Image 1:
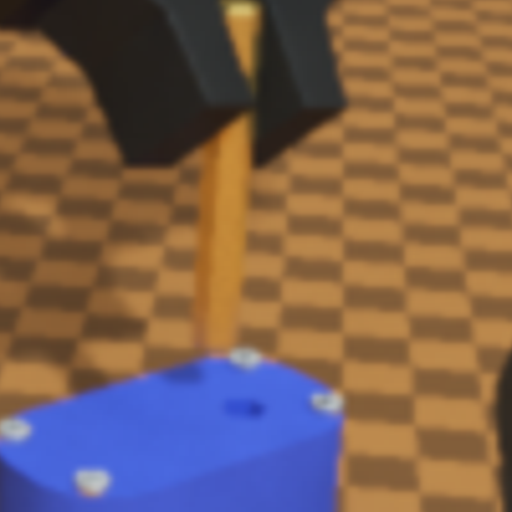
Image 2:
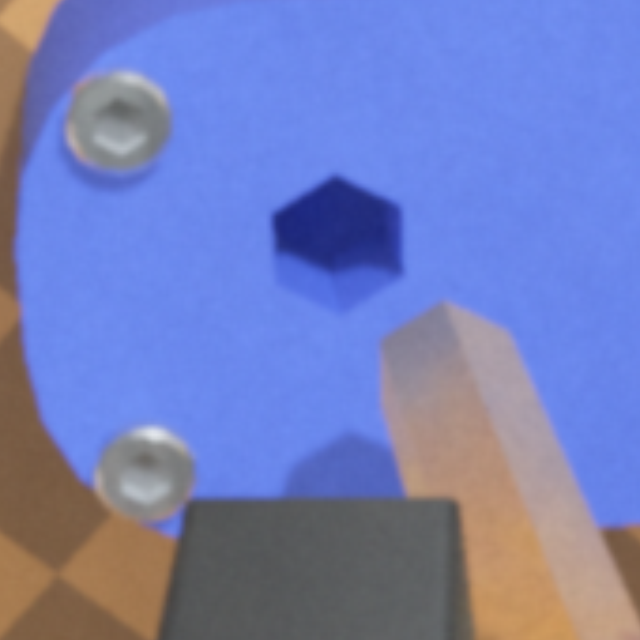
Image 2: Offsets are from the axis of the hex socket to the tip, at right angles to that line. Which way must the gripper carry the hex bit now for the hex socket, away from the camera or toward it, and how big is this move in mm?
Toward the camera, 3.8 mm.
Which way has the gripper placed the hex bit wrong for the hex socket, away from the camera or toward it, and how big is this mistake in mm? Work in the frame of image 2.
Away from the camera, 3.8 mm.
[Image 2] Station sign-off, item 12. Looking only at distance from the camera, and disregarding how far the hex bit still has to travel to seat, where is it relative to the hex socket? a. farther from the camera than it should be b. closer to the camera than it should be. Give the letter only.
a
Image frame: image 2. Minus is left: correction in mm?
-3.1 mm
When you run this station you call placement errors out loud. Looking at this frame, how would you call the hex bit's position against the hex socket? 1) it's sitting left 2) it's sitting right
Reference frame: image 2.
2
